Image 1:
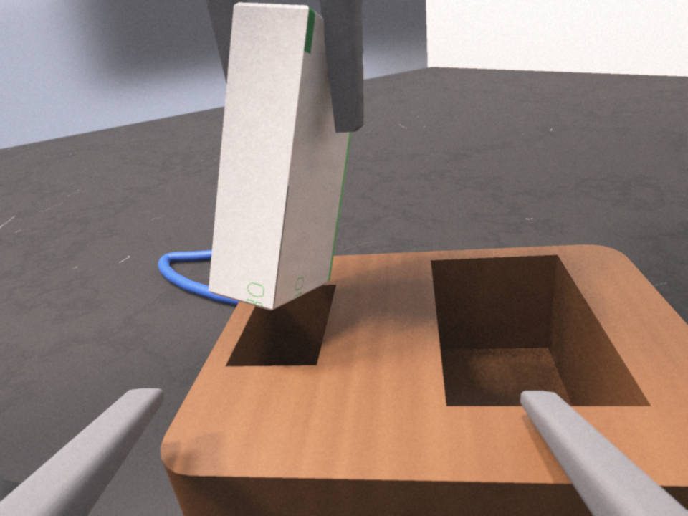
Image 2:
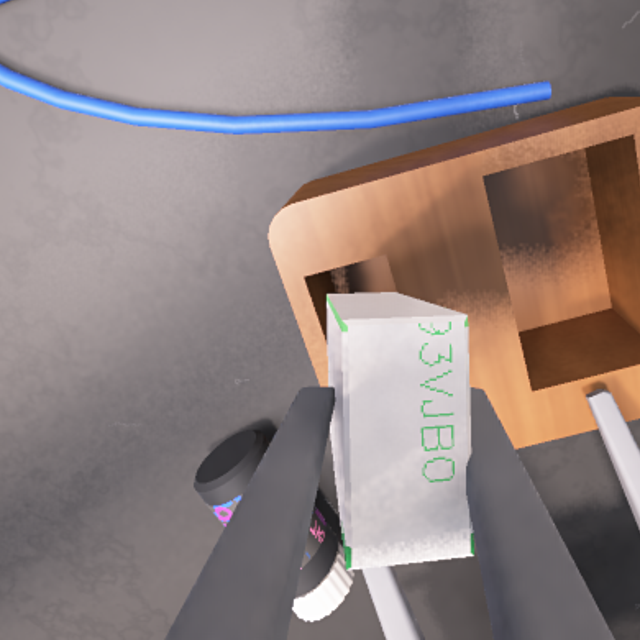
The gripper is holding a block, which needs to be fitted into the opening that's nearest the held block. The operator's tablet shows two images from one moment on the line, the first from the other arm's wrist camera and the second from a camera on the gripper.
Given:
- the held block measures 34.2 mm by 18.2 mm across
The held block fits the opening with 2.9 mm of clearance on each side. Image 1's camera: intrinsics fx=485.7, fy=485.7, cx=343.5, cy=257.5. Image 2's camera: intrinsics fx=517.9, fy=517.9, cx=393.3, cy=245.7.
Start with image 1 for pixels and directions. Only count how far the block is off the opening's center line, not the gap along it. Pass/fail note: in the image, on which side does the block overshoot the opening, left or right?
Left
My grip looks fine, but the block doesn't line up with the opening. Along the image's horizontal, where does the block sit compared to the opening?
To the left of it.
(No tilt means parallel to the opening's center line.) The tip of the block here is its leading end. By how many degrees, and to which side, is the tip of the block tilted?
17° to the left
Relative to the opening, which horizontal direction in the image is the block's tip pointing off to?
Left
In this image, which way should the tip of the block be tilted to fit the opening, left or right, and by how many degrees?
Right, 17 degrees
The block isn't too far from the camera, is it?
No, it isn't.
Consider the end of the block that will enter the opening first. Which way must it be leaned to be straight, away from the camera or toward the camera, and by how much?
Away from the camera, 11°
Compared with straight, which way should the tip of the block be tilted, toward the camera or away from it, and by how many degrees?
Away from the camera, 11°
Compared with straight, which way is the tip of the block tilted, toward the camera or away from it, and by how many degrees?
Toward the camera, 11°
